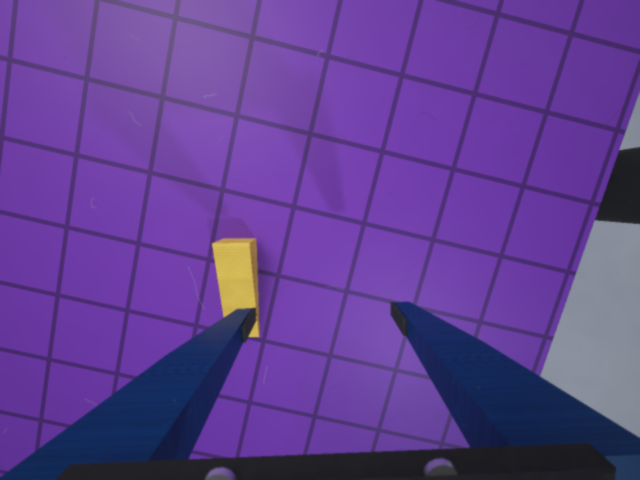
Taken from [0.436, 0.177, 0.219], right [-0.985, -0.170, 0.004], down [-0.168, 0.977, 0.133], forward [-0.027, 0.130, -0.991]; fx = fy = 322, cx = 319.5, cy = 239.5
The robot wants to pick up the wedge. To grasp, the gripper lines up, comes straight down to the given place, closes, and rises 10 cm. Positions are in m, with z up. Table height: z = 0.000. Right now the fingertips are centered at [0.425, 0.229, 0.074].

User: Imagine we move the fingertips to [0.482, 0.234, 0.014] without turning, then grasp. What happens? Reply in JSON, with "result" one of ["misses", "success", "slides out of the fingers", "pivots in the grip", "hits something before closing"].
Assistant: {"result": "success"}
